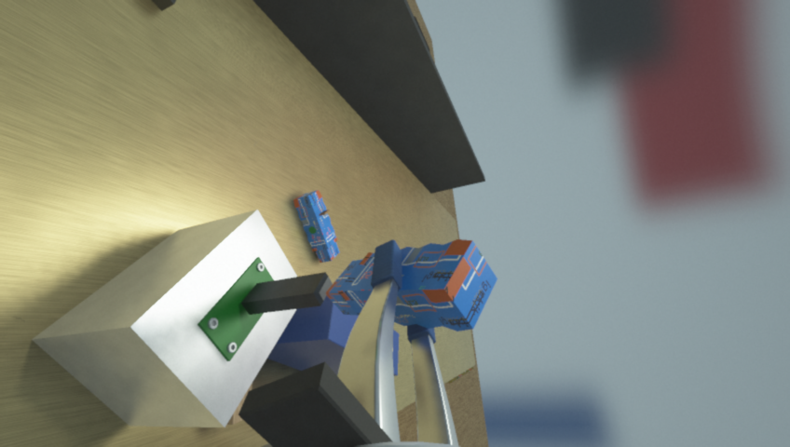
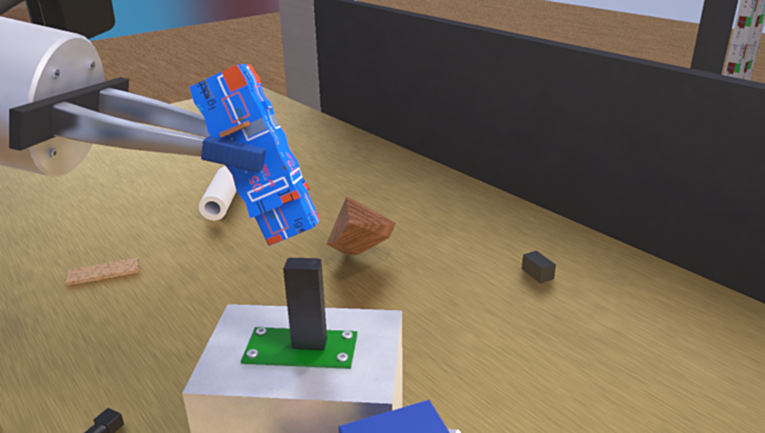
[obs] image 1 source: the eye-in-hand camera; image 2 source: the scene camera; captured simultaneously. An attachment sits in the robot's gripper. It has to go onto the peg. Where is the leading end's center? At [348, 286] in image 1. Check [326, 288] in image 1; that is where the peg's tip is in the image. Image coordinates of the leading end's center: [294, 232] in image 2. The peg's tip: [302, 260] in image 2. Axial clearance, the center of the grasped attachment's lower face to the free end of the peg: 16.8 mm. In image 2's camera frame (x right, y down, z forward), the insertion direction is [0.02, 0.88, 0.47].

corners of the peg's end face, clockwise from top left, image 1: [328, 276], [332, 283], [323, 300], [319, 292]
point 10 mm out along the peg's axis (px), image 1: [340, 286]
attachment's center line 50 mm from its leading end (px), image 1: [407, 285]
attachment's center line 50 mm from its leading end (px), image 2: [253, 144]
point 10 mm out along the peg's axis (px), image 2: [300, 244]
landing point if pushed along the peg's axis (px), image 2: [297, 260]
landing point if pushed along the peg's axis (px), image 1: [324, 290]
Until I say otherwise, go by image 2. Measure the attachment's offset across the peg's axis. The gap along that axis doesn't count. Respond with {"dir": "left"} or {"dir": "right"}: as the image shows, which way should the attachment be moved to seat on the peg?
{"dir": "right"}
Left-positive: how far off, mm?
2 mm
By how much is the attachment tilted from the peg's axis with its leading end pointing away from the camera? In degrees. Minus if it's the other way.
-20
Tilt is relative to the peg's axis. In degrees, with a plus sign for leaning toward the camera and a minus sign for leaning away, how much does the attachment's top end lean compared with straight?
-20°
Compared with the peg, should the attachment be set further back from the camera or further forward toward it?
Further forward
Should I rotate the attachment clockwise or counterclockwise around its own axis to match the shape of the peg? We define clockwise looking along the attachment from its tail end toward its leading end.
clockwise
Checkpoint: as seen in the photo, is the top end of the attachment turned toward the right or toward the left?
left
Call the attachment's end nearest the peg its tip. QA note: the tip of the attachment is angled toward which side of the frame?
Right
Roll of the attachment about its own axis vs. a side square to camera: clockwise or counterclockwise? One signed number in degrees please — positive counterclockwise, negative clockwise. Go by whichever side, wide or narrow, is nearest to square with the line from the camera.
-18
